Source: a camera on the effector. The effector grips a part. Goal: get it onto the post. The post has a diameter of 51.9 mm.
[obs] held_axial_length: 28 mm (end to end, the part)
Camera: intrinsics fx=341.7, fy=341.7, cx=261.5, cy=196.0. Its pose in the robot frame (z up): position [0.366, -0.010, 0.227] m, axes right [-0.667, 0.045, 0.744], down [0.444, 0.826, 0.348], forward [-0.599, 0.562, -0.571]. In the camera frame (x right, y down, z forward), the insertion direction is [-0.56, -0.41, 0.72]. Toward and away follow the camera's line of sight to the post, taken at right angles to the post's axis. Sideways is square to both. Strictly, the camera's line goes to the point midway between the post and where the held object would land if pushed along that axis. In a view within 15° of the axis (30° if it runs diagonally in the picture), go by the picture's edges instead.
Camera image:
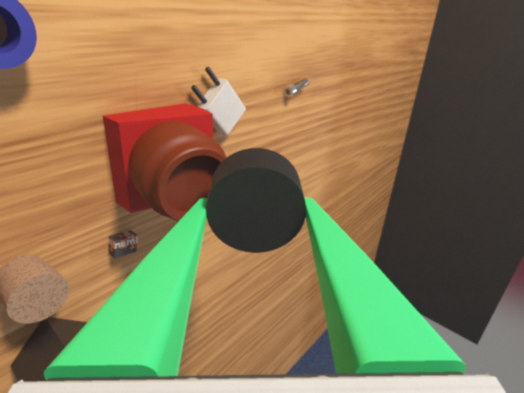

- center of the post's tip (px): (198, 187)
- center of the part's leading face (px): (256, 189)
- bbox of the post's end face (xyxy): [159, 149, 232, 222]
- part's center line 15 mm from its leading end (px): (256, 201)
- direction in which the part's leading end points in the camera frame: [-0.02, -0.49, 0.87]
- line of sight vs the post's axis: 35°
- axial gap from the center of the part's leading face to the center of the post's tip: 21.2 mm
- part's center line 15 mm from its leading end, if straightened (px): (269, 199)
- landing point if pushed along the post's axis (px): (238, 176)
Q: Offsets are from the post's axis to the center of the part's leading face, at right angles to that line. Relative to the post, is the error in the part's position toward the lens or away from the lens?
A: Away from the lens
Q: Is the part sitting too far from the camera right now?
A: Yes
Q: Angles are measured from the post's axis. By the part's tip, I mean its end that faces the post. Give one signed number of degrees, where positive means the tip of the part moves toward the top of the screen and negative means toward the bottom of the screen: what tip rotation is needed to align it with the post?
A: -24
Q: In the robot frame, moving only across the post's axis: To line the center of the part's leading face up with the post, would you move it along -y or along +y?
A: -y
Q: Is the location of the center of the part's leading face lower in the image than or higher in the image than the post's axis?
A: higher
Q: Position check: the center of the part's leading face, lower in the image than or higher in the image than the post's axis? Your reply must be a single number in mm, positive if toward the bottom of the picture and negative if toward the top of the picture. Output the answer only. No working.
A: -21.9
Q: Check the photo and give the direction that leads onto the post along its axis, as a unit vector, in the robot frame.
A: [-0.24, 0.04, -0.97]
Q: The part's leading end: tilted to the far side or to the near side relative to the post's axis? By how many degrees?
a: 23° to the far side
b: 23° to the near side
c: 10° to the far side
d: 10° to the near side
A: a
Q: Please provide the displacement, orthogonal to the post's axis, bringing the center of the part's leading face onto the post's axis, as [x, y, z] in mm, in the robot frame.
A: [28.4, -3.2, -7.2]
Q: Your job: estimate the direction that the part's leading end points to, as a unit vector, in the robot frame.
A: [-0.73, 0.08, -0.68]
